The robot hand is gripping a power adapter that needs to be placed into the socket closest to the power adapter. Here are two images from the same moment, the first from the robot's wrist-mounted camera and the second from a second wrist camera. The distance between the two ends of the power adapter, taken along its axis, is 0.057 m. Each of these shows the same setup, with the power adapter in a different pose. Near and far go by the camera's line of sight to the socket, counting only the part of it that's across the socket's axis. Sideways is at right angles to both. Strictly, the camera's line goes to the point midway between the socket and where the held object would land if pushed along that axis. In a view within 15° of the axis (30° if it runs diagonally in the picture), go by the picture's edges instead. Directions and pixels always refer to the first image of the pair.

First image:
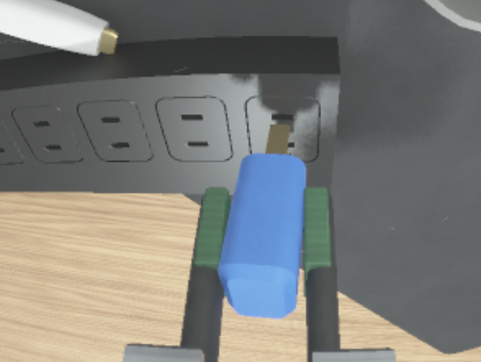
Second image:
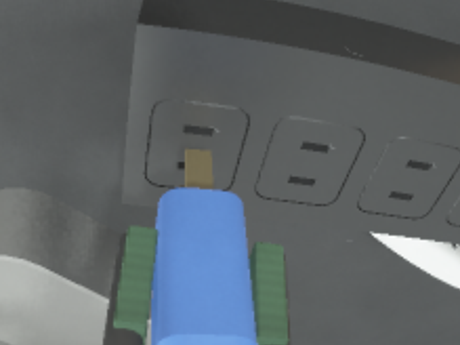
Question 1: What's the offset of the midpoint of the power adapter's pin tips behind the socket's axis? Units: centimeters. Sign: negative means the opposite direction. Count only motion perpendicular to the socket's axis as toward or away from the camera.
-0.1
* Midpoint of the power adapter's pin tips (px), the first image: [281, 140]
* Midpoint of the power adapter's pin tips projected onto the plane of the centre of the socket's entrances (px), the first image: [282, 128]

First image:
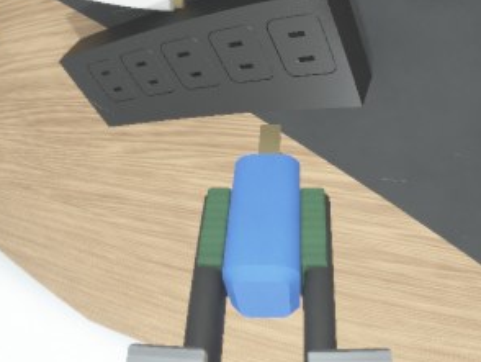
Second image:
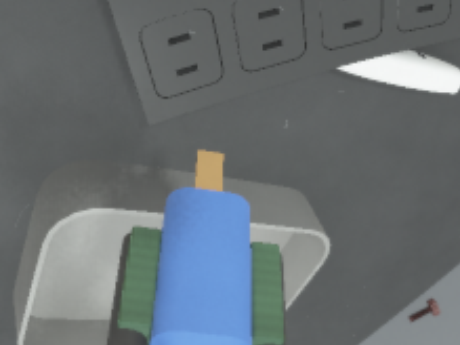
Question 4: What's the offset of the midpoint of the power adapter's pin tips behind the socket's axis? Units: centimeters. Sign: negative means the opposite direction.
-0.5
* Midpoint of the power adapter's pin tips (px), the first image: [271, 139]
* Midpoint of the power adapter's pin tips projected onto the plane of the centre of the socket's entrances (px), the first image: [319, 45]

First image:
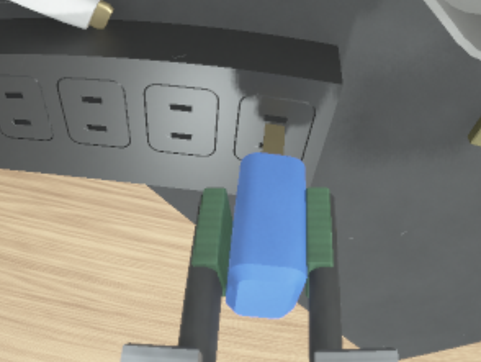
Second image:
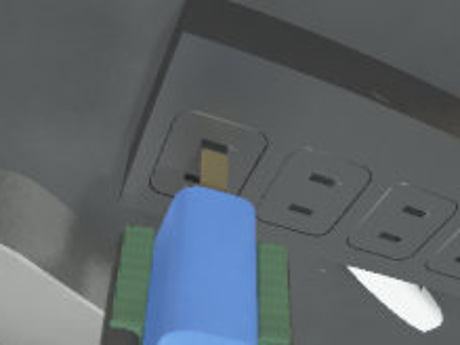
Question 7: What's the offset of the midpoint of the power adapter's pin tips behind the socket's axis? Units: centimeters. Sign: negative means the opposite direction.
0.0
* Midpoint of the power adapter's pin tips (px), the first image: [271, 139]
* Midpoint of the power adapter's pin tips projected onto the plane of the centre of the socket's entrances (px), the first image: [272, 133]

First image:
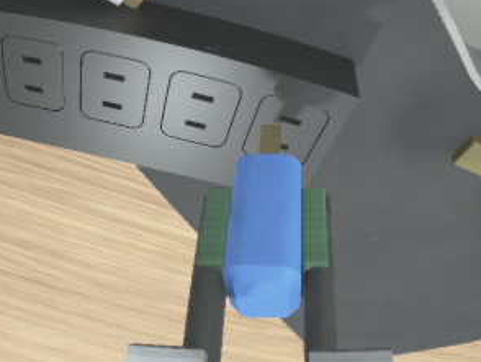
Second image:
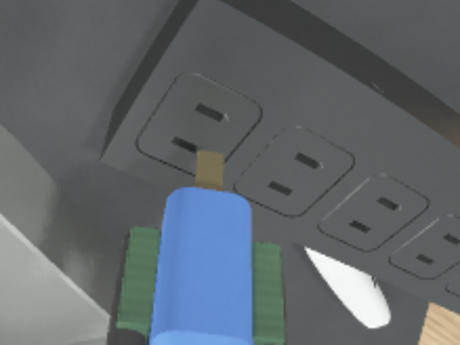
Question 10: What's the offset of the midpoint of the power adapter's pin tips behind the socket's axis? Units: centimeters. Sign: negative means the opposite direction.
-0.6
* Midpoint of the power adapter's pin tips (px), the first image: [272, 139]
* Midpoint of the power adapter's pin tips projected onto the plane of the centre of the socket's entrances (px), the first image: [273, 121]
